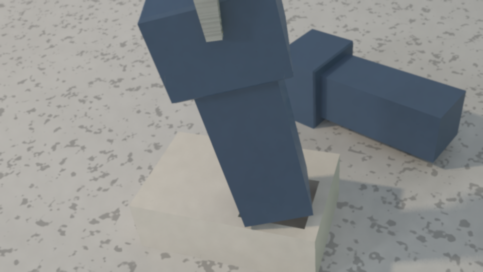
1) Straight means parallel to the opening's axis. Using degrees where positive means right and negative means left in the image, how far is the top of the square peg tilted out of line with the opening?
-9°
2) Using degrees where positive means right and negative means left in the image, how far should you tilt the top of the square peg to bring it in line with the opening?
9°
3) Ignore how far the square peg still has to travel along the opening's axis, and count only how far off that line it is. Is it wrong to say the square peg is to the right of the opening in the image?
Yes
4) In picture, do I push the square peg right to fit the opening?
Yes
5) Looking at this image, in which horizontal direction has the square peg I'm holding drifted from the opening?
To the left.
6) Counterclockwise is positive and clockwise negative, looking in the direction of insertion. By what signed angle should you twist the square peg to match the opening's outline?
-18°
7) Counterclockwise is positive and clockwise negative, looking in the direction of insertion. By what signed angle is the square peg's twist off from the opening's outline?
+18°
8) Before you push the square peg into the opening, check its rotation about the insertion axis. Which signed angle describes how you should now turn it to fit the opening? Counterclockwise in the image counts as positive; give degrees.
-18°
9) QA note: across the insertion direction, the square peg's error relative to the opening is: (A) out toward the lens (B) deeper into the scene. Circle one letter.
A
